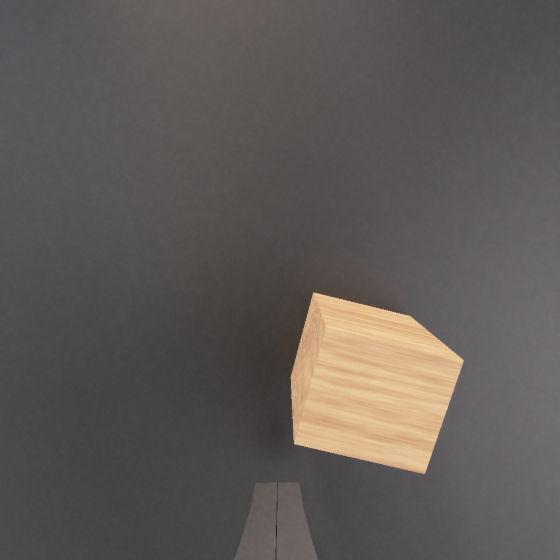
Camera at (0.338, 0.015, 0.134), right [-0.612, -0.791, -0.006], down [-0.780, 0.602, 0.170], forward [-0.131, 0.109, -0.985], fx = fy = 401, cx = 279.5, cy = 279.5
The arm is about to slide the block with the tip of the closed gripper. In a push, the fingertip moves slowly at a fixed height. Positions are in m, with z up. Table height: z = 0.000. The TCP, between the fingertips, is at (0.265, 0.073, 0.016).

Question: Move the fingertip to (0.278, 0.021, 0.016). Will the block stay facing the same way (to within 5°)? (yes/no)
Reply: no

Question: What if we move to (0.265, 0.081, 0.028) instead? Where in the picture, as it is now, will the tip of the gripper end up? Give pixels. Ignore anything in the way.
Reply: (255, 539)

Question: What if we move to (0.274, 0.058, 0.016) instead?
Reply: (294, 452)
